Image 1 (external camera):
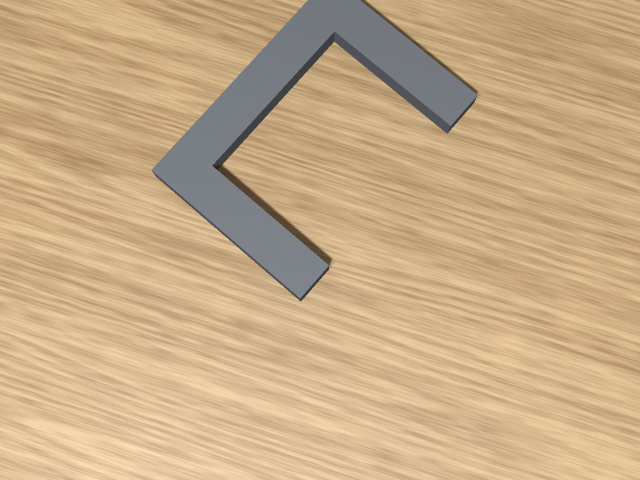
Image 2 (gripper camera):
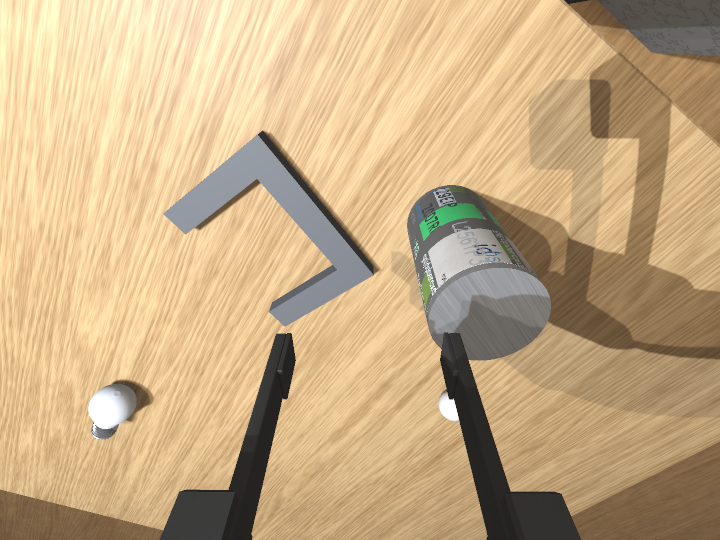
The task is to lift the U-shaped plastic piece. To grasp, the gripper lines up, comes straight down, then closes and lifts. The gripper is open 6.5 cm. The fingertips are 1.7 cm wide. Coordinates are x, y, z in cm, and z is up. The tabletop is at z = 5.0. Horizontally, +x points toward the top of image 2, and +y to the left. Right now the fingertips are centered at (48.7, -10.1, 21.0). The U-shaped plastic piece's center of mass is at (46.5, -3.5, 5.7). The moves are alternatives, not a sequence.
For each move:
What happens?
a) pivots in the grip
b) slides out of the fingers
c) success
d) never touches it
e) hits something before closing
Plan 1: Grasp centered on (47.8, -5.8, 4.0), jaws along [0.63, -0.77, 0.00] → e
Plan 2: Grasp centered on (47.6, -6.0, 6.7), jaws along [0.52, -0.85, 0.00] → d
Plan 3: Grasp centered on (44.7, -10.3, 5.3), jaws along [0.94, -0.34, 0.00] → e
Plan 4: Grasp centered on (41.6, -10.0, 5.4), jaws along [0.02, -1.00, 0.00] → e
